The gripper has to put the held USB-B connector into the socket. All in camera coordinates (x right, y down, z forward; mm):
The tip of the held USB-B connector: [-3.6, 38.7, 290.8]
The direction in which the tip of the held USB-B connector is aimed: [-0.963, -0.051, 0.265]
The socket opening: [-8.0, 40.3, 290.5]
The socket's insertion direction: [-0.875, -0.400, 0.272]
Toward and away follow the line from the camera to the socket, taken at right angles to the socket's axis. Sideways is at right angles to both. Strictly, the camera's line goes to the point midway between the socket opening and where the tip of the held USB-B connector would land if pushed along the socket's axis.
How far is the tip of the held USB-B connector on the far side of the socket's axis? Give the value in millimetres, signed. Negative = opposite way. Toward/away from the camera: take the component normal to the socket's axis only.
0.8

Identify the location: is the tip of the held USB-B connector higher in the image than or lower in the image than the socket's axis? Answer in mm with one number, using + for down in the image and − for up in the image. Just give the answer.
-3.4

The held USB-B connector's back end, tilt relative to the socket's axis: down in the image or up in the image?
up
